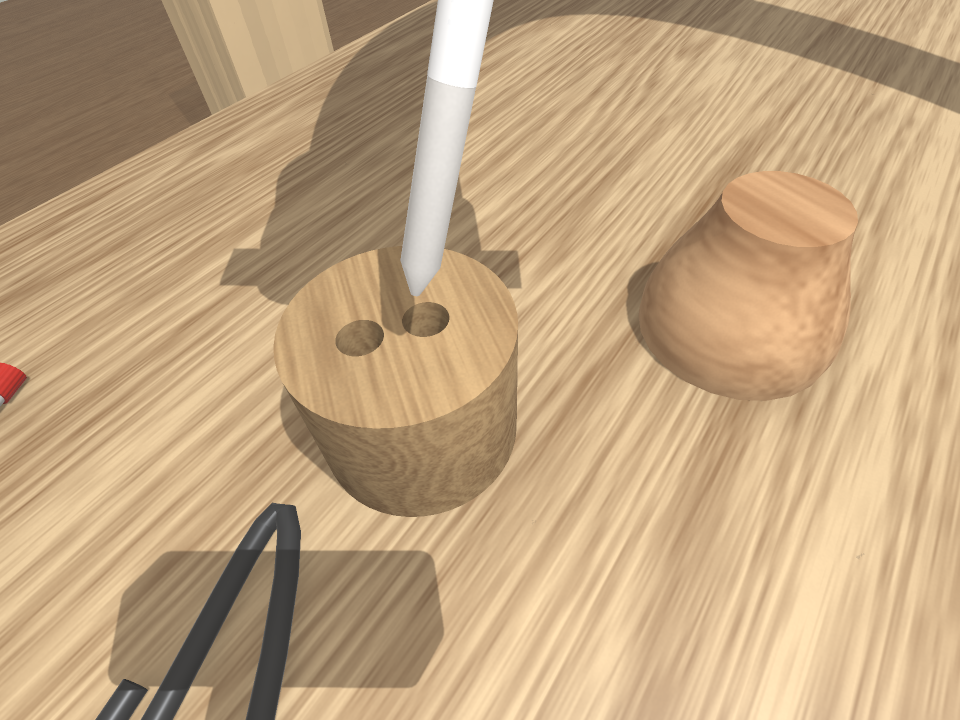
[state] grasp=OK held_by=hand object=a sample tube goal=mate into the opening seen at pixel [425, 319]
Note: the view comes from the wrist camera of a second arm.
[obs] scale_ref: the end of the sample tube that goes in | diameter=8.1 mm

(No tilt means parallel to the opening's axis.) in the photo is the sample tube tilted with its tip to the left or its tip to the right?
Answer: left

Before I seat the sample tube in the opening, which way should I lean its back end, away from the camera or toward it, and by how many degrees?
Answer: Toward the camera, by 10 degrees.

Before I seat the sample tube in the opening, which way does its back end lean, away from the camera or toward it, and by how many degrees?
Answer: Away from the camera, by 10 degrees.

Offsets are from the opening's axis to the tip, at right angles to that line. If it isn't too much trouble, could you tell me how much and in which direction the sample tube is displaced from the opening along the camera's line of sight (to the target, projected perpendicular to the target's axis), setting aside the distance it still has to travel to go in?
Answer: 10.4 mm toward the camera

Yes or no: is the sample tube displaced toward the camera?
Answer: Yes
